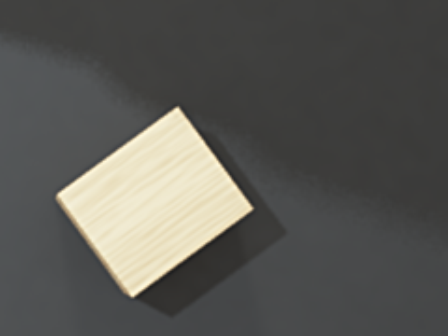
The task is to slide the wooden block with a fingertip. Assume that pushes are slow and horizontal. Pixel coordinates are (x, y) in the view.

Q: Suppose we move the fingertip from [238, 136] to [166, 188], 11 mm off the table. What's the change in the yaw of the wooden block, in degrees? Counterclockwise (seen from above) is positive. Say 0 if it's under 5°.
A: 0
